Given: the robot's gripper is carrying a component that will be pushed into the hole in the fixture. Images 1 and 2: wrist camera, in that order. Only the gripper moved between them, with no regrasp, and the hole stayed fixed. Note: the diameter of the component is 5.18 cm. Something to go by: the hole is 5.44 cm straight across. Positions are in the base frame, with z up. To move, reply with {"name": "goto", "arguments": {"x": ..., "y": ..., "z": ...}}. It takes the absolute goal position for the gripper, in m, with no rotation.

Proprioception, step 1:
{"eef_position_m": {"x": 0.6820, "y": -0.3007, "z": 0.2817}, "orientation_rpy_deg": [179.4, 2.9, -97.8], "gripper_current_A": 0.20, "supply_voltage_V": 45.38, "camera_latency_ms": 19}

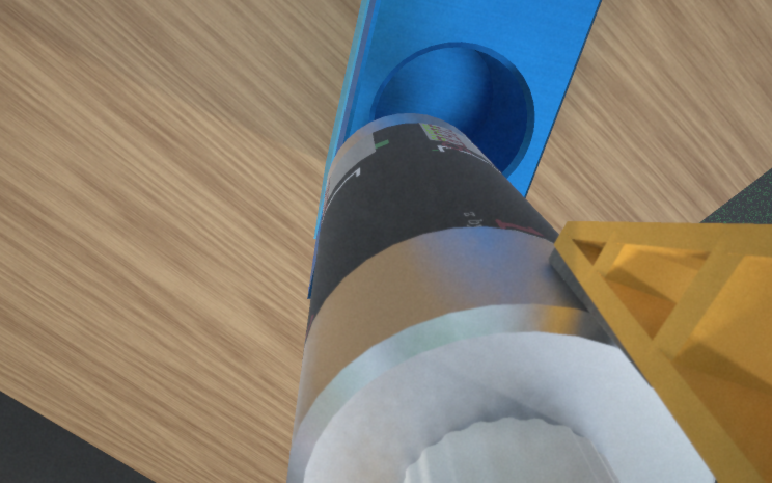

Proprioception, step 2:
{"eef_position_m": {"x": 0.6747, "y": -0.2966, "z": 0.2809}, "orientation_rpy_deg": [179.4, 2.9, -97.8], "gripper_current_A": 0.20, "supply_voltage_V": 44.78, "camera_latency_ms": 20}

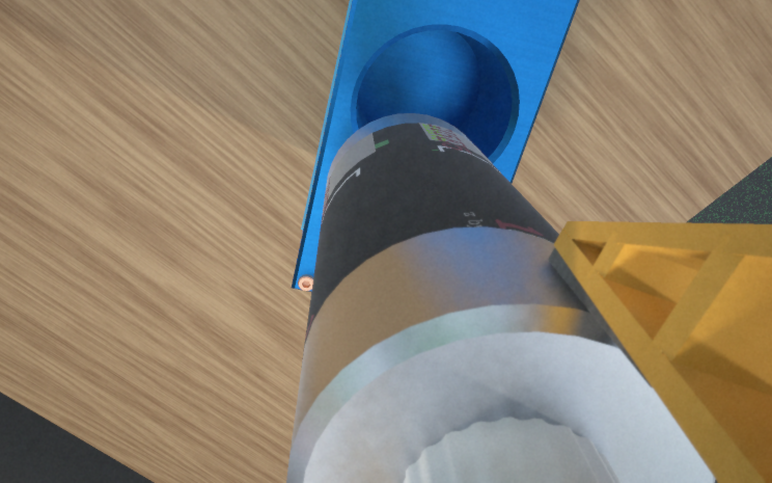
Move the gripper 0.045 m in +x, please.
{"name": "goto", "arguments": {"x": 0.7197, "y": -0.2966, "z": 0.2809}}

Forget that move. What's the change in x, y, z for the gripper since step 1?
{"x": -0.0073, "y": 0.0041, "z": -0.0008}
